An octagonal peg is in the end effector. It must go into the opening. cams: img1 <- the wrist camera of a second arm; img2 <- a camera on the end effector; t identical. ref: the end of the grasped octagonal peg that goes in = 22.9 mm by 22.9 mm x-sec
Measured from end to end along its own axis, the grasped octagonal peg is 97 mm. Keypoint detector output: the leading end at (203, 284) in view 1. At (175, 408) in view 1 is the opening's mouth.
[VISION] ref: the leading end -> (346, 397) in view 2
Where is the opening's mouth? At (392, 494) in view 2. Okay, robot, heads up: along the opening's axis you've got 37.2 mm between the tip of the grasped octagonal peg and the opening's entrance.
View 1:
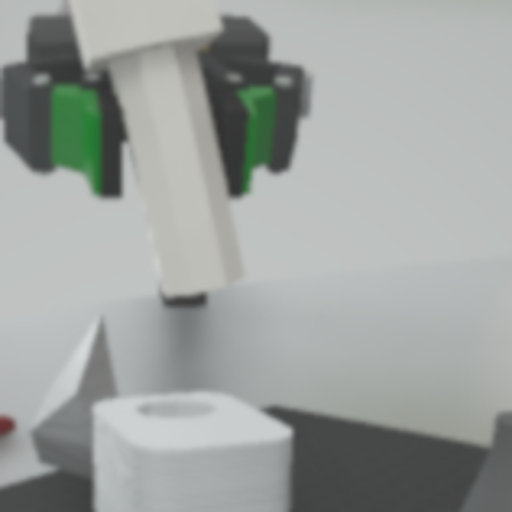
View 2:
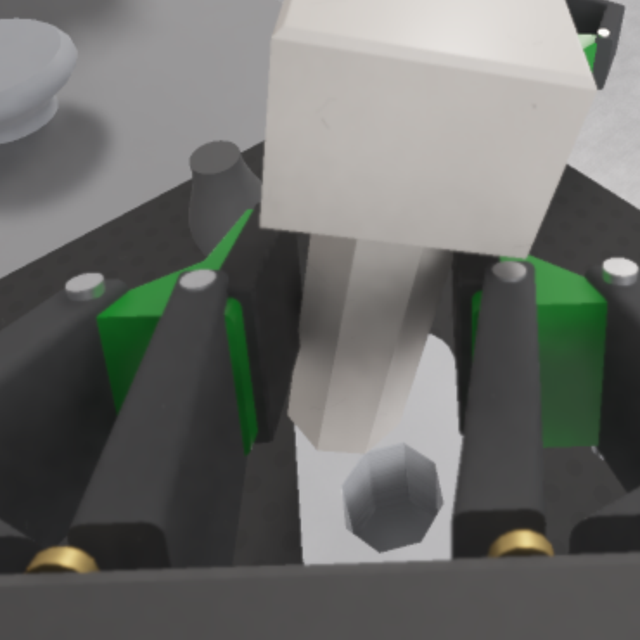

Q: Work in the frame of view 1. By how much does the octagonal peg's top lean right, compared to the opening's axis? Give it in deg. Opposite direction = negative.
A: -12

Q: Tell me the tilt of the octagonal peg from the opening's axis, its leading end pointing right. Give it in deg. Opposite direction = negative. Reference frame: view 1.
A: 12

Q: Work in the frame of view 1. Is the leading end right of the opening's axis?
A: yes

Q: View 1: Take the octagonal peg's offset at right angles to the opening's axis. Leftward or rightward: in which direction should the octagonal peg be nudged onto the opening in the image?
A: Leftward

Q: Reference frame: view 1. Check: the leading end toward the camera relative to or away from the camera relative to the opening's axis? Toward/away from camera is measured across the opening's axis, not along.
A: toward

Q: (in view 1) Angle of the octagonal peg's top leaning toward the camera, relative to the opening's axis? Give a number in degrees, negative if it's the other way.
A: 4
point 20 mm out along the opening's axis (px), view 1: (175, 342)
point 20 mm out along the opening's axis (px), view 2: (386, 457)
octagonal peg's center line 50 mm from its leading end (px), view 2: (381, 237)
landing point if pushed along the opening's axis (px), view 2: (362, 474)
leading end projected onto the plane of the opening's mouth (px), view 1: (203, 411)

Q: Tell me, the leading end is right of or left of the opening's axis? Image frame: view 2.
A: left

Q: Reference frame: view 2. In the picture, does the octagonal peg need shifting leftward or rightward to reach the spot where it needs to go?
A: It needs shifting rightward.
